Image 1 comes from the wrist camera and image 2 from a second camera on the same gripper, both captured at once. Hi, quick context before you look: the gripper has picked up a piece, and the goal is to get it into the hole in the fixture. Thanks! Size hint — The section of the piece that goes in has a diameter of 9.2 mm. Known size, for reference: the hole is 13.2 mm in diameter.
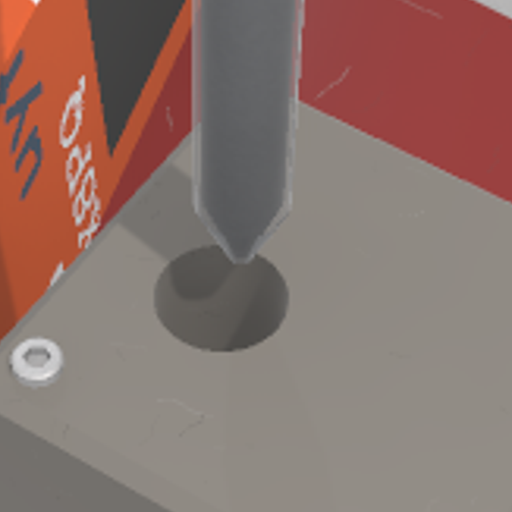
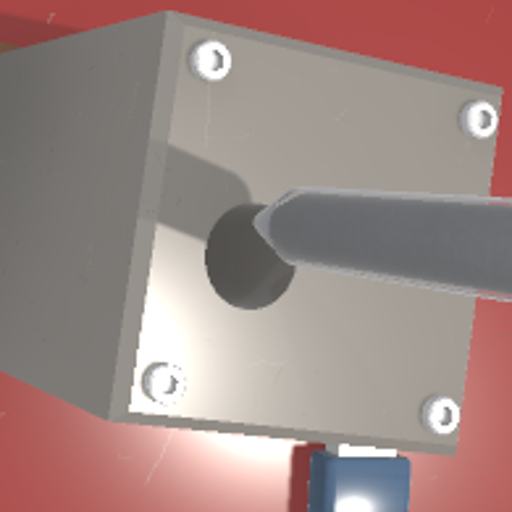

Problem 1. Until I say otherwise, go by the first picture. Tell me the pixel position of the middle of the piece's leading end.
(240, 255)
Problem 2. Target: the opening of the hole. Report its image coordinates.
(221, 297)
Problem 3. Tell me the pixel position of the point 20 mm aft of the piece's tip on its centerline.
(244, 114)
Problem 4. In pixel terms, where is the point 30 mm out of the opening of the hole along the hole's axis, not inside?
(227, 77)
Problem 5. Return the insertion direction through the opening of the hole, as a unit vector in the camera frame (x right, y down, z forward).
[-0.02, 0.58, 0.82]
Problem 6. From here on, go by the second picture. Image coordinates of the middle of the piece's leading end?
(261, 222)
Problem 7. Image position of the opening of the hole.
(251, 256)
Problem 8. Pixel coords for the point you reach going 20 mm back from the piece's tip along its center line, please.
(373, 234)
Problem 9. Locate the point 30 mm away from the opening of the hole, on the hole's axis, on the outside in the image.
(428, 279)
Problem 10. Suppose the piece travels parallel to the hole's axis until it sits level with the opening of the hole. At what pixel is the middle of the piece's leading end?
(253, 221)
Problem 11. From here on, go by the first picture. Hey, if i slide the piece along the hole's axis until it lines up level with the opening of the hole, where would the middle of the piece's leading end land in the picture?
(240, 267)
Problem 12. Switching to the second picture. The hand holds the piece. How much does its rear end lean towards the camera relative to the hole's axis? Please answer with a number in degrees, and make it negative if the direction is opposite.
0
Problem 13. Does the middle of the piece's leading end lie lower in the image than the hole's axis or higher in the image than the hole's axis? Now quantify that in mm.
4.2 mm higher
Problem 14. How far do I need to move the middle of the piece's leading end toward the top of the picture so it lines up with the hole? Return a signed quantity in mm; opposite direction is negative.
-4.2
